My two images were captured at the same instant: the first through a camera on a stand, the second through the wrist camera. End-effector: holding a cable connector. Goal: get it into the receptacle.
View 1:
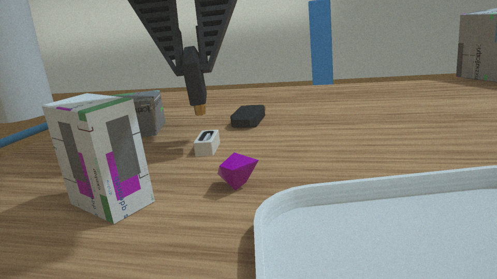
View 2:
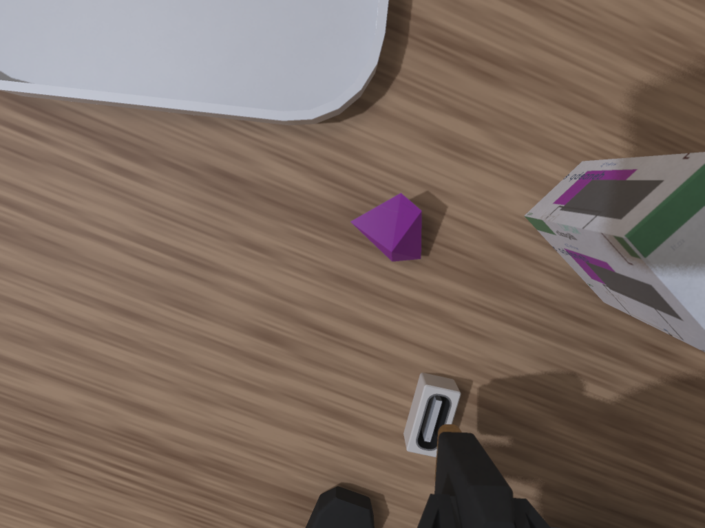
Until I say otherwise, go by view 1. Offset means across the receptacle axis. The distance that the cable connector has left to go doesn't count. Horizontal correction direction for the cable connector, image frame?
right
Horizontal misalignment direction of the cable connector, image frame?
left
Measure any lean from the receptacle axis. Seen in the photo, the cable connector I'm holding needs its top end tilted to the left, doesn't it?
No
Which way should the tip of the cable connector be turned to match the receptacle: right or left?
Left
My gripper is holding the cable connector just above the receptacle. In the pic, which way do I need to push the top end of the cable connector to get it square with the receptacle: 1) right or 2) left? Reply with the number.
1
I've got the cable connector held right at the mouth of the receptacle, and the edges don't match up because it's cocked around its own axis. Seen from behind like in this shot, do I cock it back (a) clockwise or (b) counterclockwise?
a
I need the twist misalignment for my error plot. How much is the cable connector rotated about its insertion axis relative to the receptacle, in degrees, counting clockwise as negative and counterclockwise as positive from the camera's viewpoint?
10°
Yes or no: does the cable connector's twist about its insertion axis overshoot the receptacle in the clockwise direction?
No
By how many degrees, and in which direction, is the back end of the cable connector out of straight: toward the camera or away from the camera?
7°, toward the camera
